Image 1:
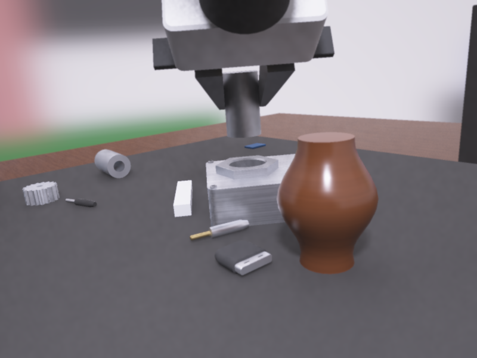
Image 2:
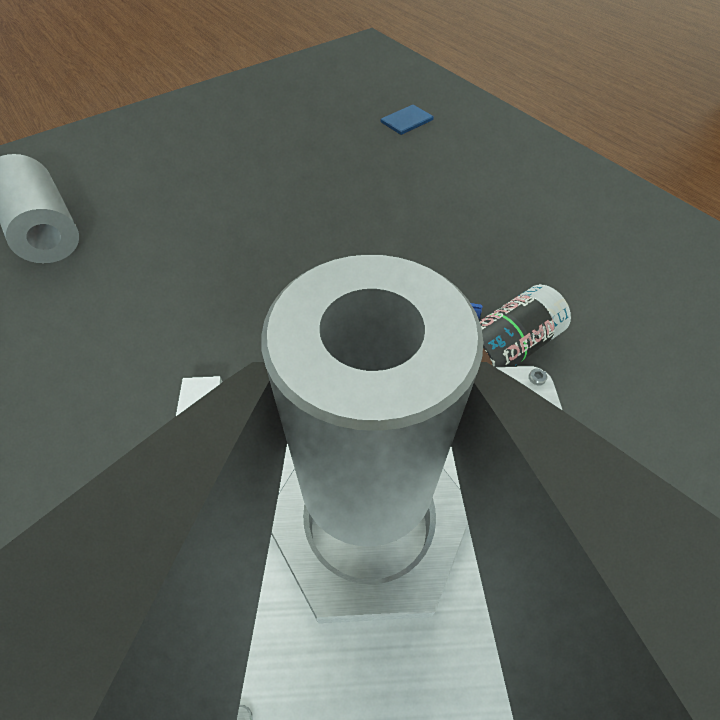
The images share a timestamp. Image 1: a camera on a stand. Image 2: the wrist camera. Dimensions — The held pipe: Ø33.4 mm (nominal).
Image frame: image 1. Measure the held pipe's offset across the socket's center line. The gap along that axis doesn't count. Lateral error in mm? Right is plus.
-1.0 mm

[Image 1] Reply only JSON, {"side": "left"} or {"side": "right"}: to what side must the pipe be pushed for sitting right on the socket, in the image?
{"side": "right"}

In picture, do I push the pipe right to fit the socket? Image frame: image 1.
Yes
